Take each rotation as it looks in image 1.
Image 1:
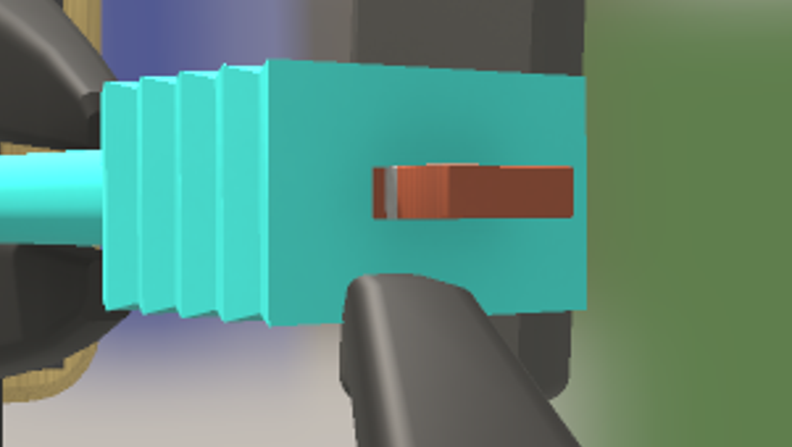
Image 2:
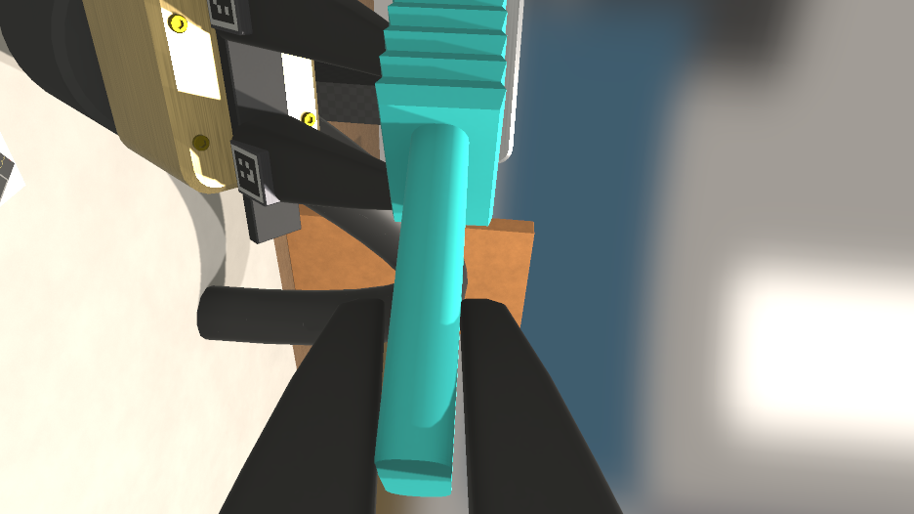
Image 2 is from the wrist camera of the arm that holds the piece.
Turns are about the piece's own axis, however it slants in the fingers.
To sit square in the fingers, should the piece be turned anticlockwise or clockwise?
Anticlockwise
